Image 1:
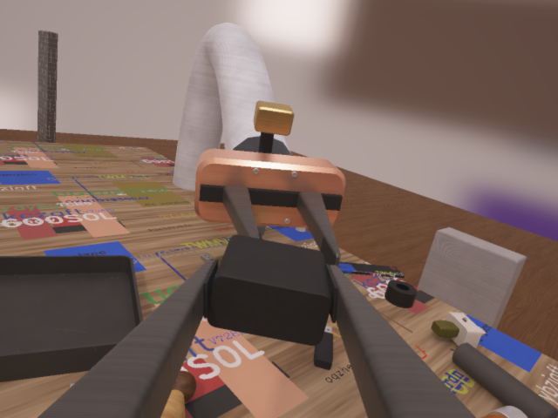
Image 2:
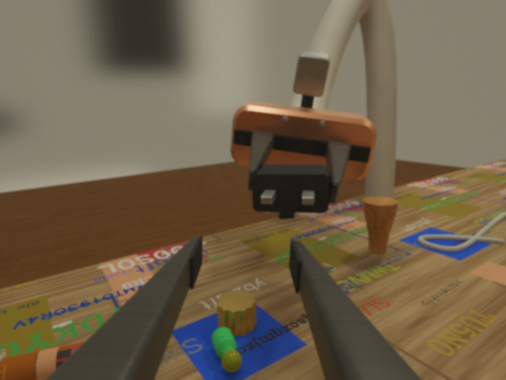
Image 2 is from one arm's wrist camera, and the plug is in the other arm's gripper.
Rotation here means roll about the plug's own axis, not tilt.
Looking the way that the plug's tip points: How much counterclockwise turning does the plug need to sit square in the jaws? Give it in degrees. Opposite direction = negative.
+8.9
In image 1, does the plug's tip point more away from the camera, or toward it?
Away
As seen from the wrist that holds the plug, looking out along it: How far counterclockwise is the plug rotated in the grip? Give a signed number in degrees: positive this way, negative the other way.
-8.9
